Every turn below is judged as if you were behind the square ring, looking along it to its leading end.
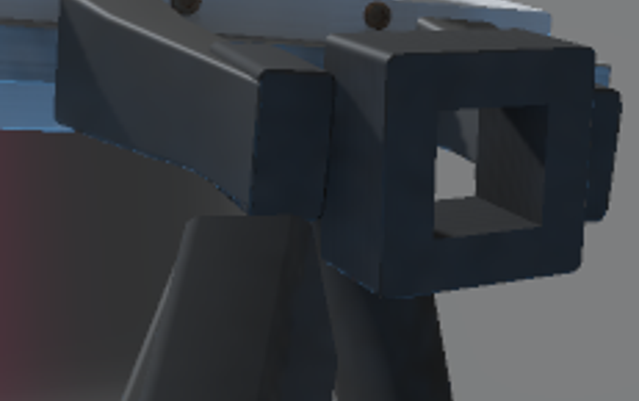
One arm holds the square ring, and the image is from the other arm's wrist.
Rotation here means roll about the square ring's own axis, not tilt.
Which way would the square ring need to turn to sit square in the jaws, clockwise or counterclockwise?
counterclockwise
